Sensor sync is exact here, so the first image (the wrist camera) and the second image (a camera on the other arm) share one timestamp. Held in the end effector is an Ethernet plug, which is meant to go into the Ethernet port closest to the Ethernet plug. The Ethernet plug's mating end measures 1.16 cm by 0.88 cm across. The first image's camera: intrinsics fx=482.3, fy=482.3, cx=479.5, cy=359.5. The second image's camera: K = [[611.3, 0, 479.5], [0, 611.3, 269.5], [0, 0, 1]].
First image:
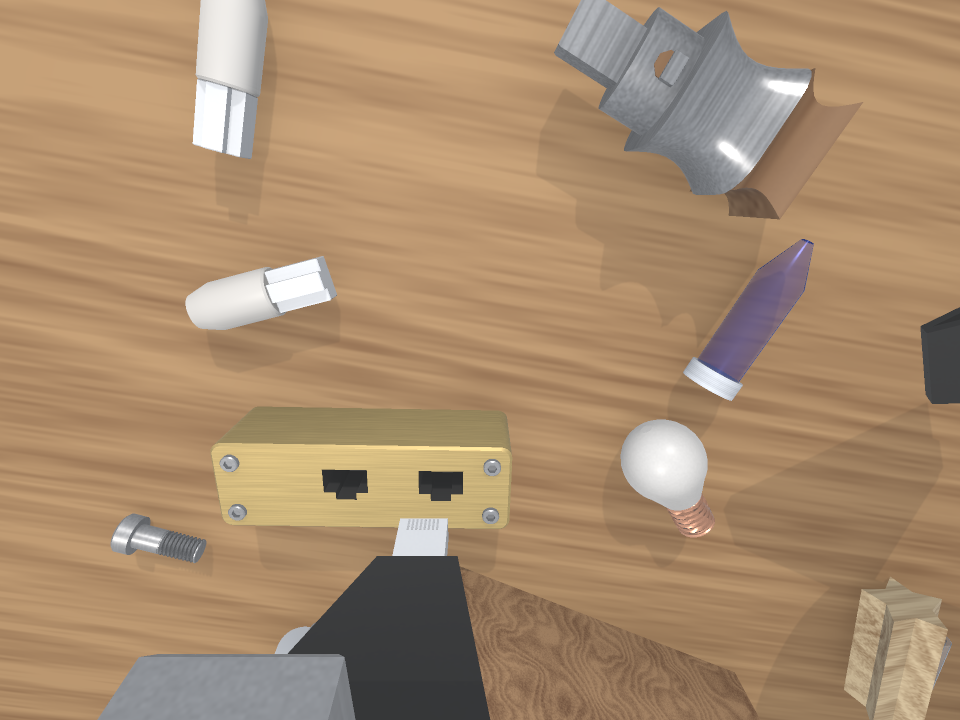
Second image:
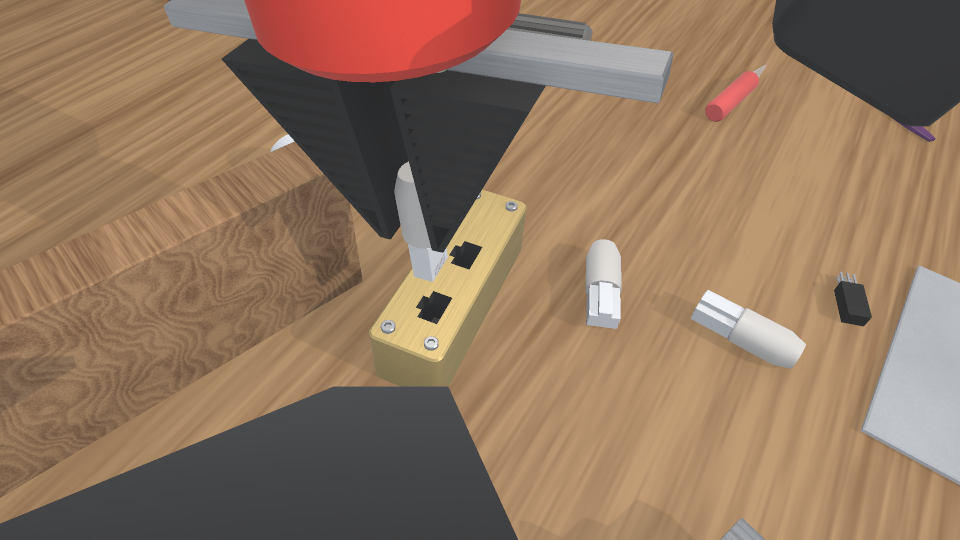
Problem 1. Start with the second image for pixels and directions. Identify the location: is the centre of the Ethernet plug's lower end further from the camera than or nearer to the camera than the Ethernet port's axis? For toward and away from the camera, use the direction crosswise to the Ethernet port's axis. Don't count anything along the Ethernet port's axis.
further
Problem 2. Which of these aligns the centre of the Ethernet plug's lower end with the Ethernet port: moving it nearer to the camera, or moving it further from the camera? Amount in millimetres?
nearer, 3.6 mm
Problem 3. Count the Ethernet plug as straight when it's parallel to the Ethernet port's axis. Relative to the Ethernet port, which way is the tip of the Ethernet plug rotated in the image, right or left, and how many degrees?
Right, 5 degrees
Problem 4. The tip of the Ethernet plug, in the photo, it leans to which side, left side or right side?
right
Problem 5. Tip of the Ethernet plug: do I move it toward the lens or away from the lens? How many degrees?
Away from the lens, 3°
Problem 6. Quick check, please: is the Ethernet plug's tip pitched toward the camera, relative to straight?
Yes
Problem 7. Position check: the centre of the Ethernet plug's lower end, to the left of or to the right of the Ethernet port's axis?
left
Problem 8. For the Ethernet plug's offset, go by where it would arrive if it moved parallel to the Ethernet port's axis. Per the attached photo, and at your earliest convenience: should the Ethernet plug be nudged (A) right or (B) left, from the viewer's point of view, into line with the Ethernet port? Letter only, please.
A
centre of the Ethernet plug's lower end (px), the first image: x=424, y=528
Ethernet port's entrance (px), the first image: x=440, y=482
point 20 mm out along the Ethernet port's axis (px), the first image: x=434, y=530
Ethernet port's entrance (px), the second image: x=435, y=307
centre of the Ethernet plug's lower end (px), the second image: x=431, y=267
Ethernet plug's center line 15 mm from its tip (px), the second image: x=425, y=233
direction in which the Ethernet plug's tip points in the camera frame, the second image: [0.05, 0.69, 0.72]
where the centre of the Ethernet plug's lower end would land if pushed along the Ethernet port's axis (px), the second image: x=432, y=298
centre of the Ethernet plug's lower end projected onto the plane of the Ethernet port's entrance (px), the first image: x=430, y=490
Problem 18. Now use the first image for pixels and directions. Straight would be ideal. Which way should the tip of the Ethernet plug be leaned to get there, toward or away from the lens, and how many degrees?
Away from the lens, 6°
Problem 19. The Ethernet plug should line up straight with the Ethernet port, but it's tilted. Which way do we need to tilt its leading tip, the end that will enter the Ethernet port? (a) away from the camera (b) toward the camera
a
